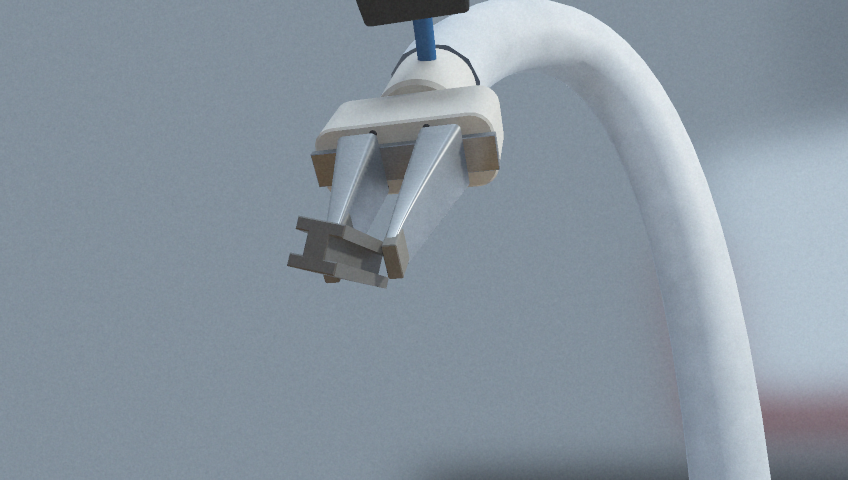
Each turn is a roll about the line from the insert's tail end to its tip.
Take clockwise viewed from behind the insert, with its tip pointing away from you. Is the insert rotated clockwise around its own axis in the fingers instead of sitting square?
no
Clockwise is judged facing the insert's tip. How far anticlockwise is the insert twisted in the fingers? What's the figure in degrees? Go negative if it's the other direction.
-15
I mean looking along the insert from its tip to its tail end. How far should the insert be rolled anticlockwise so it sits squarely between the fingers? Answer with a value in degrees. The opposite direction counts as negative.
15
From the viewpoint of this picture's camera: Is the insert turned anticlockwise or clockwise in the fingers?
clockwise
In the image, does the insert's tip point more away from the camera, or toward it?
toward
